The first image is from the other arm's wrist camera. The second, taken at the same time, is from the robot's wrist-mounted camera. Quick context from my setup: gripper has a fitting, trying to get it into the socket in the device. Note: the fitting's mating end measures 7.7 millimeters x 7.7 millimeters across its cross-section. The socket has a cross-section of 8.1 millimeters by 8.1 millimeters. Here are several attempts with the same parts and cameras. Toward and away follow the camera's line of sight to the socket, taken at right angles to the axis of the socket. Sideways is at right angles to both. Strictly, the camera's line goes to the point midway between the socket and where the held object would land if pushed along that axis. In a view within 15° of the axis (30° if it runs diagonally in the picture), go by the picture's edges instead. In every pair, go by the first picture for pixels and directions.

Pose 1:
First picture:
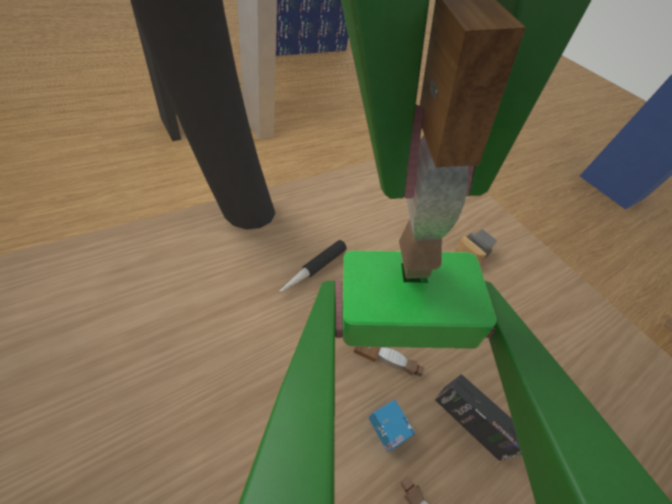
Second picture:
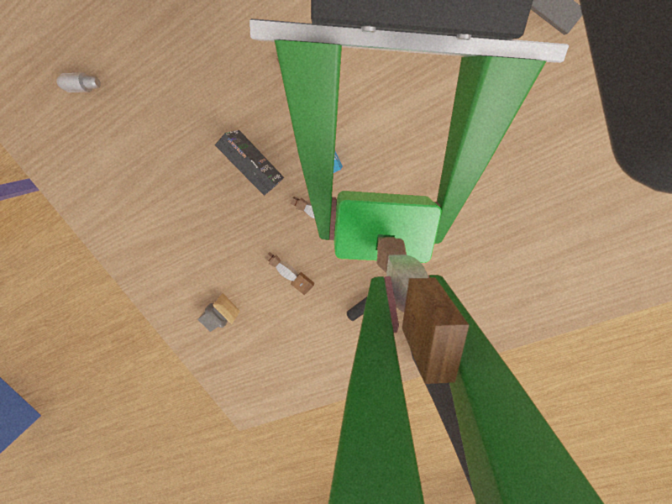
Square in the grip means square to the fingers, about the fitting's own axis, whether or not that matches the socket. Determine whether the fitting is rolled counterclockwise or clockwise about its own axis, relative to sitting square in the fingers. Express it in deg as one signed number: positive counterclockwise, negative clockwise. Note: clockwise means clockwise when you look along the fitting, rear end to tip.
-4
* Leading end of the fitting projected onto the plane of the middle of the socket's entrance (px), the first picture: (414, 272)
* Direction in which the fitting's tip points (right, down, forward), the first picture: [0.04, 0.64, 0.77]
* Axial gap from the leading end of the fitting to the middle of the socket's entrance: 2 mm

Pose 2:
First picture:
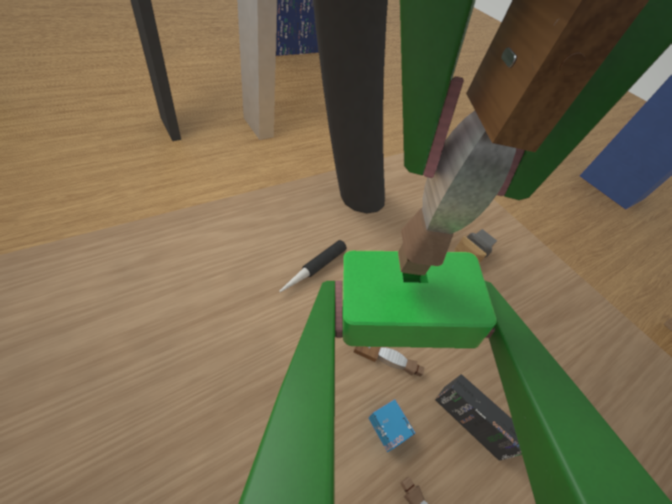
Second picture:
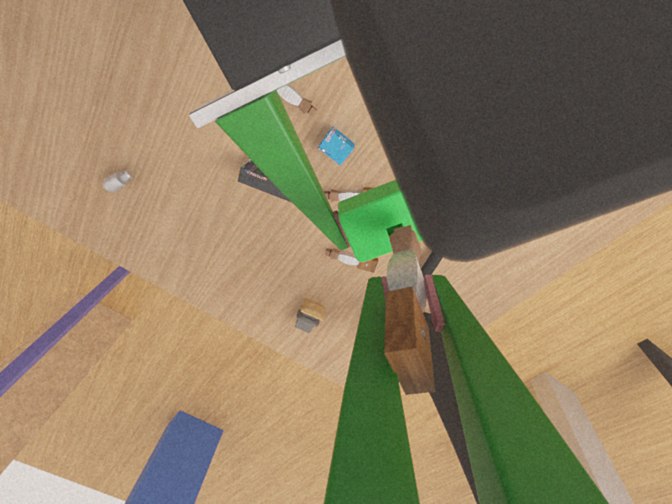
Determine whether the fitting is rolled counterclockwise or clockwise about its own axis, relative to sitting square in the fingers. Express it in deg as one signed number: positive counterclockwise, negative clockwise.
+21
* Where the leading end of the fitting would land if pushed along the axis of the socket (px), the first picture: (406, 280)
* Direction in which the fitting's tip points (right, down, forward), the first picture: [-0.21, 0.64, 0.74]
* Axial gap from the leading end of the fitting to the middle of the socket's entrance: 9 mm

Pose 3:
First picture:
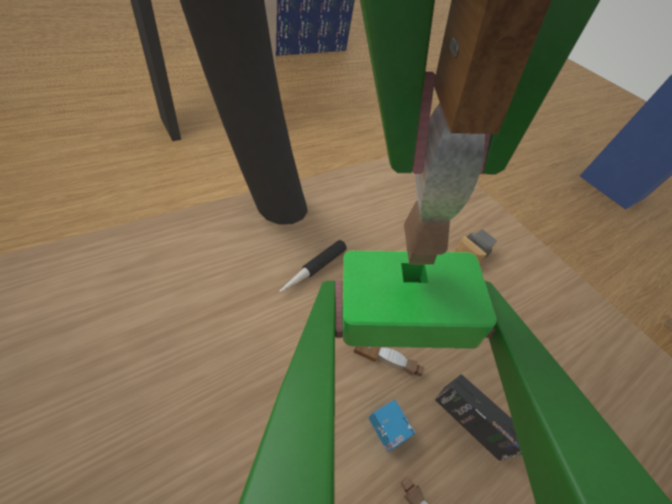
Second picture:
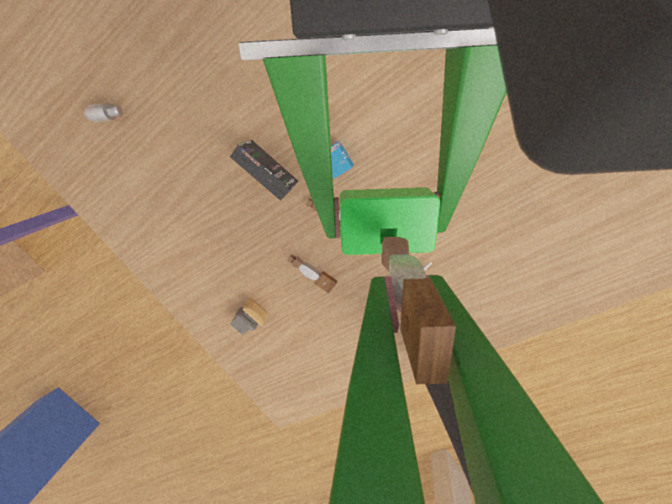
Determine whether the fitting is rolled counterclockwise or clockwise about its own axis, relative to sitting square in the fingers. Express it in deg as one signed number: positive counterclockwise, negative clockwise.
0
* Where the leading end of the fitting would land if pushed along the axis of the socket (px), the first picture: (414, 272)
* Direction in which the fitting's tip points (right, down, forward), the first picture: [0.00, 0.64, 0.77]
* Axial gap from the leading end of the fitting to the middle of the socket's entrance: 9 mm

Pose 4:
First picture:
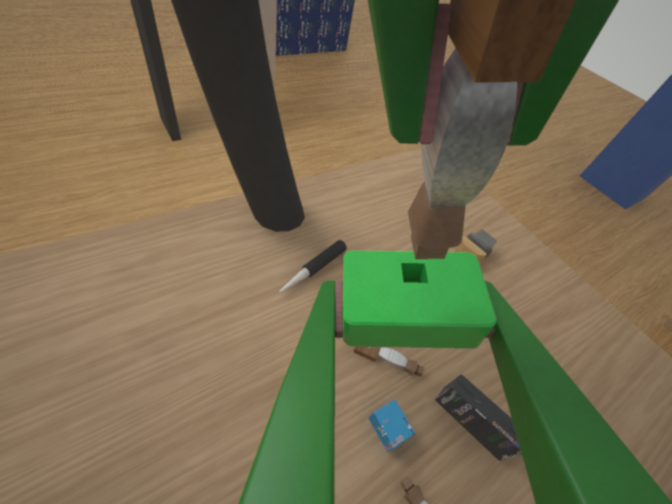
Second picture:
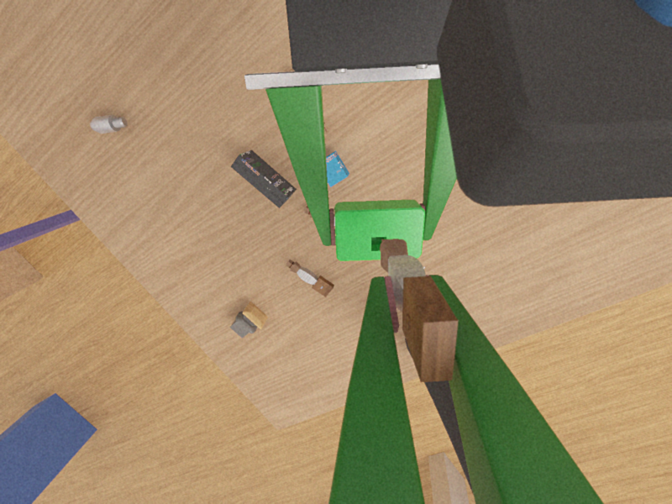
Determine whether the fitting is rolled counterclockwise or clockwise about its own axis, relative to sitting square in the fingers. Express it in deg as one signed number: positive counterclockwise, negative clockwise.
+2
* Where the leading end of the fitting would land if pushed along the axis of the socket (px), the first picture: (412, 295)
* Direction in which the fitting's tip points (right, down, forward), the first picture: [0.02, 0.63, 0.78]
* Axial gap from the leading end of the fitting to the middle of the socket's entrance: 23 mm

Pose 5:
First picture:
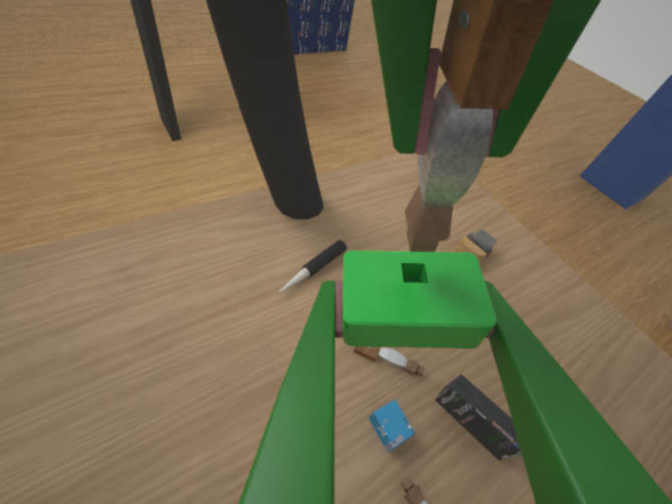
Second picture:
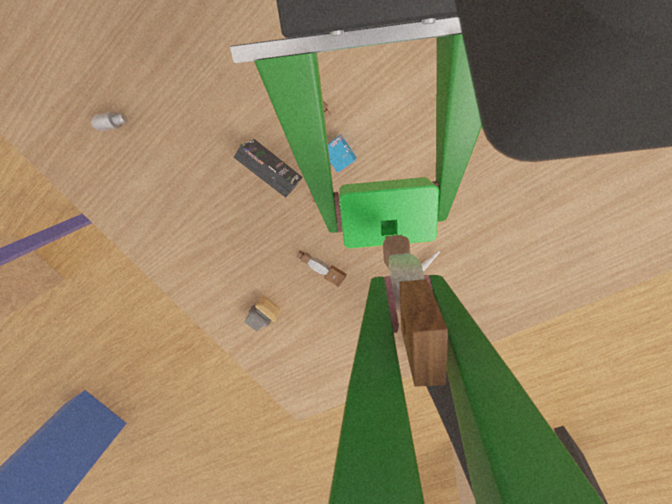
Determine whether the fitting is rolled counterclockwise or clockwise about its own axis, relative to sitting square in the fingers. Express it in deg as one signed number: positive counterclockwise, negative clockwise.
+5
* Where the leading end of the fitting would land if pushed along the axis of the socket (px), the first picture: (413, 268)
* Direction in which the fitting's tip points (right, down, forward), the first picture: [-0.02, 0.65, 0.76]
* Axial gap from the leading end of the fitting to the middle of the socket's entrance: 13 mm

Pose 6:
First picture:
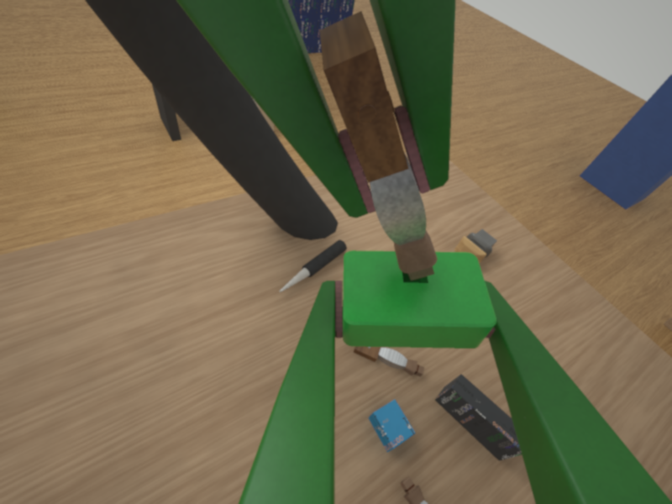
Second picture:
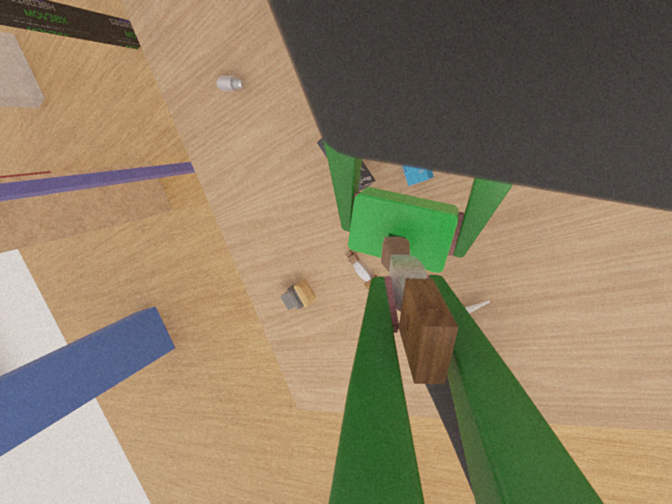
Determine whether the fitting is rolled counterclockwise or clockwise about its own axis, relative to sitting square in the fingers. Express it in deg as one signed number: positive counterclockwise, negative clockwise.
-4
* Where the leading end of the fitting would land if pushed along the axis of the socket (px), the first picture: (418, 272)
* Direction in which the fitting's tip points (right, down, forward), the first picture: [0.36, 0.60, 0.71]
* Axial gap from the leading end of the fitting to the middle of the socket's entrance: 2 mm
